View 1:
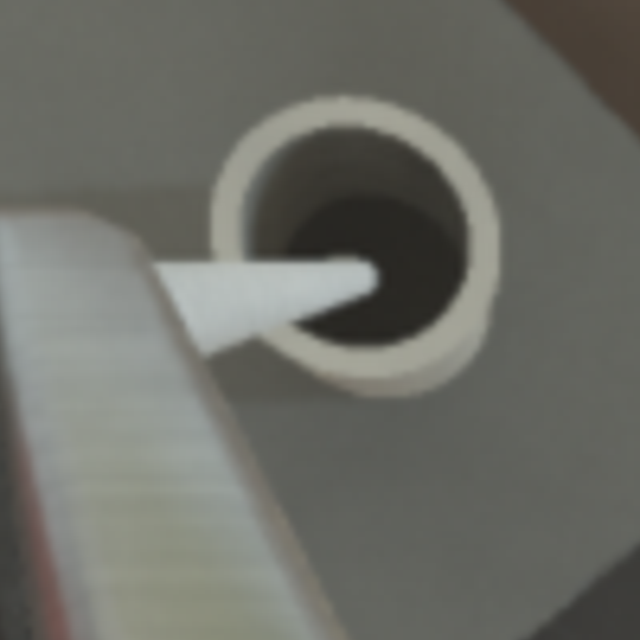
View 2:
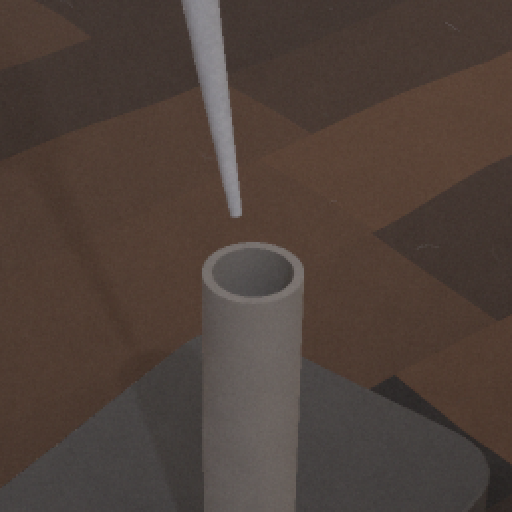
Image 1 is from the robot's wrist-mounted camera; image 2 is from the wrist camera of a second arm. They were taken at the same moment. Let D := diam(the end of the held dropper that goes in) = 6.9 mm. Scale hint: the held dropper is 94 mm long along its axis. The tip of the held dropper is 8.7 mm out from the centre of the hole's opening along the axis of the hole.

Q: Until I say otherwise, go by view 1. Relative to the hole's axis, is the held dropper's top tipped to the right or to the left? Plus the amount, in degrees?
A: Left, 17°
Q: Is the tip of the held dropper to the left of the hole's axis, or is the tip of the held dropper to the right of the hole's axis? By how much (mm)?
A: 0 mm
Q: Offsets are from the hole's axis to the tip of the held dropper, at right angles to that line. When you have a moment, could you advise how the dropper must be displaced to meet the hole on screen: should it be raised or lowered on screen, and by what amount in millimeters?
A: Raised, 2 mm
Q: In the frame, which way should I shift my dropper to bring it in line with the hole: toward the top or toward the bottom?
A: top
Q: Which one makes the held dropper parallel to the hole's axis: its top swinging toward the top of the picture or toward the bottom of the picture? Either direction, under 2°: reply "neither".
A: Up
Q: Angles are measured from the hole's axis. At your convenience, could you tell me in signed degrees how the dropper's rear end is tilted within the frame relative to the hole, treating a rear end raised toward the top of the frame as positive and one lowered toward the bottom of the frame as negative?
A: -5°
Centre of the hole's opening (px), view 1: (353, 236)
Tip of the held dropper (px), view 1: (359, 277)
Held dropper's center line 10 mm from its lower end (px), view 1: (279, 292)
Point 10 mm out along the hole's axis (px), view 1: (348, 223)
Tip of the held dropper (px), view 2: (236, 215)
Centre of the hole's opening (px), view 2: (253, 272)
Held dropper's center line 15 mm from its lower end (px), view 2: (215, 90)
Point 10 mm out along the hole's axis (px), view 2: (254, 202)
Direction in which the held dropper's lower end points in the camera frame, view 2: [0.16, 0.92, 0.37]
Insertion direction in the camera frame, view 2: [0.01, 0.79, 0.61]
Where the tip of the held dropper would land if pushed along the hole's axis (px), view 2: (236, 275)
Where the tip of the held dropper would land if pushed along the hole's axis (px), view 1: (363, 285)
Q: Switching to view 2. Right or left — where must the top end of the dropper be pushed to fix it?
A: It must be pushed to the right.
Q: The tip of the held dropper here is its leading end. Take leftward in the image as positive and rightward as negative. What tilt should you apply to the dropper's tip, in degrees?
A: 10°
